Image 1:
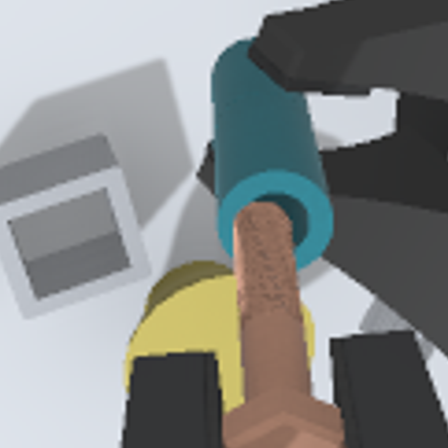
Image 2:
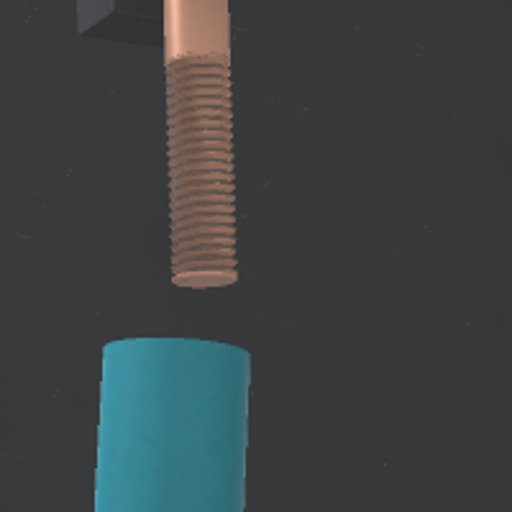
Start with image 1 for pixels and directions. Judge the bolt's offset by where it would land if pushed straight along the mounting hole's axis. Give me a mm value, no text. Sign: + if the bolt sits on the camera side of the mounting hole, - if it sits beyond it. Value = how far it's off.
3.5
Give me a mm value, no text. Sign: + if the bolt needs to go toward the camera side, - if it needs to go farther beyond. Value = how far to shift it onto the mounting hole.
-3.5
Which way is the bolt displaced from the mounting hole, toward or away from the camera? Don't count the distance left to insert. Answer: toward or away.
toward
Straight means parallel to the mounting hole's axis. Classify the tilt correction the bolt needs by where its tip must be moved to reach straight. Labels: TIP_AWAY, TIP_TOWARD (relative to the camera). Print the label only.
TIP_AWAY
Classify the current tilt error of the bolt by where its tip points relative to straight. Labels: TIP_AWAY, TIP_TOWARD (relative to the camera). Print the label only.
TIP_TOWARD
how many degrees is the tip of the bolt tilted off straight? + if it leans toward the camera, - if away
+5°
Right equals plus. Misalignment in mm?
-1.4 mm
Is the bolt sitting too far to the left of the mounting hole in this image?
Yes
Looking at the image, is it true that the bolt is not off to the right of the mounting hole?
Yes
